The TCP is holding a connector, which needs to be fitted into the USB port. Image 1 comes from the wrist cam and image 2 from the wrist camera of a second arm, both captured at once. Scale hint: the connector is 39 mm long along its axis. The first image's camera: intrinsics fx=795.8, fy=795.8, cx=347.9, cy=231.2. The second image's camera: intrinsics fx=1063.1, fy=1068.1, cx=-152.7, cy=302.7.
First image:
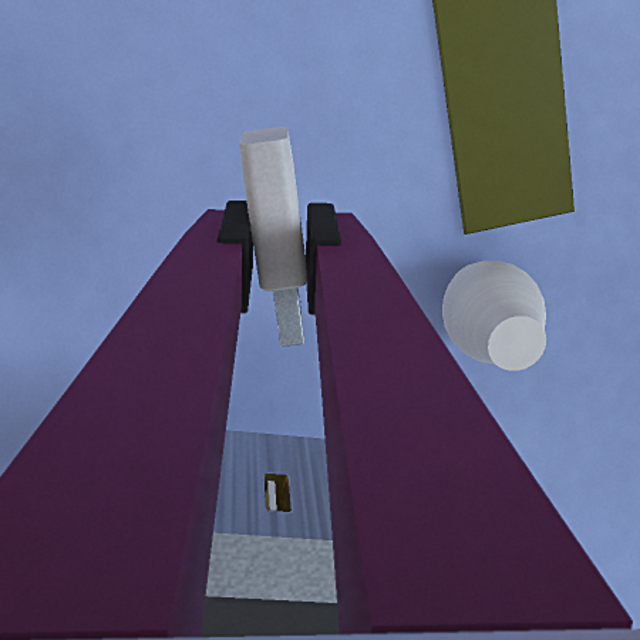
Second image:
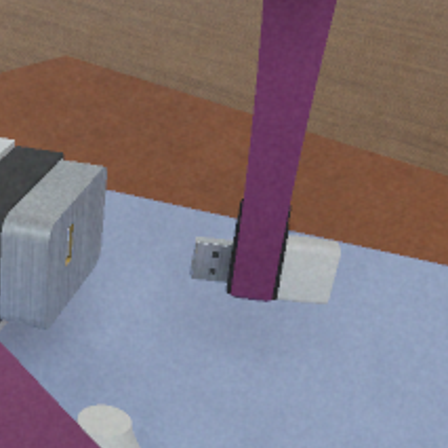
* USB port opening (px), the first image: (277, 492)
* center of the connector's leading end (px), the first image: (292, 333)
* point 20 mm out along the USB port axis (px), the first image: (292, 407)
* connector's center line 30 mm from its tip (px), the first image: (271, 181)
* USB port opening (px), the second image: (69, 244)
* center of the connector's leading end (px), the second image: (193, 257)
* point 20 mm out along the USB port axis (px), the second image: (133, 256)
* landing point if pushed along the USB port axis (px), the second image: (73, 234)
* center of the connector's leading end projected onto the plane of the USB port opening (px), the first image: (263, 496)

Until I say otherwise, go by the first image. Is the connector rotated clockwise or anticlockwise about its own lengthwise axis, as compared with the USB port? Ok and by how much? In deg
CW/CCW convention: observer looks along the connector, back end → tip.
clockwise, 3 degrees

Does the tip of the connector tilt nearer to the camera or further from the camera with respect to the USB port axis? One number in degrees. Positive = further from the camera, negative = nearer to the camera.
-1

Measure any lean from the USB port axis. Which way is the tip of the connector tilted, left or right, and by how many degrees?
Right, 17 degrees

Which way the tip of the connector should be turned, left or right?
It should be turned to the left.

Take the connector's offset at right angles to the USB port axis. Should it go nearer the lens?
No

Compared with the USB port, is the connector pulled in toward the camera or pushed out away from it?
Pulled in

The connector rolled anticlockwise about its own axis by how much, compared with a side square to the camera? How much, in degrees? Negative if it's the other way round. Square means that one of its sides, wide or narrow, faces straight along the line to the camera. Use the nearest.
-2

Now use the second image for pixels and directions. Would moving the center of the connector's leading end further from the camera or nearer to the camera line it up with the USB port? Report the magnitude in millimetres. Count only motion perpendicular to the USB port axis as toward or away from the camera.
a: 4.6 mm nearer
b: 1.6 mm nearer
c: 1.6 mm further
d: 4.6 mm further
b

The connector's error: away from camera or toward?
Away from the camera.
